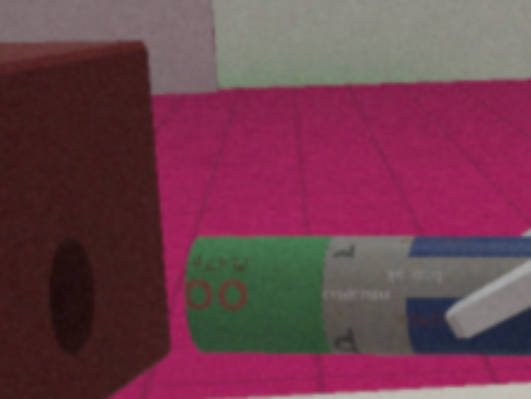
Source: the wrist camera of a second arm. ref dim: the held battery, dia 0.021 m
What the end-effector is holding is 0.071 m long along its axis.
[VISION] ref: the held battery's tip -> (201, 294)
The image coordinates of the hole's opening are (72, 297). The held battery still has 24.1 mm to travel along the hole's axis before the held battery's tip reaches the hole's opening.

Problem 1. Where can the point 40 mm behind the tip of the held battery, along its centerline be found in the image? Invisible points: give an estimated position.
(419, 295)

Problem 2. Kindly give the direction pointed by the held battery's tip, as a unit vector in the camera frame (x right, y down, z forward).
[-0.99, -0.02, 0.15]

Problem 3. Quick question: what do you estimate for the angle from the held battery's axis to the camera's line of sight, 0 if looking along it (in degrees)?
72°

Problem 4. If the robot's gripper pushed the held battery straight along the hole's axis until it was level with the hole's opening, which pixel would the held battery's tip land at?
(74, 293)

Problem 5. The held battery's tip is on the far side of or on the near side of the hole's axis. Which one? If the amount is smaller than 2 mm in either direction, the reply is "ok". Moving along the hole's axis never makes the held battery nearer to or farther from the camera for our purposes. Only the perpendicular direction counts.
ok
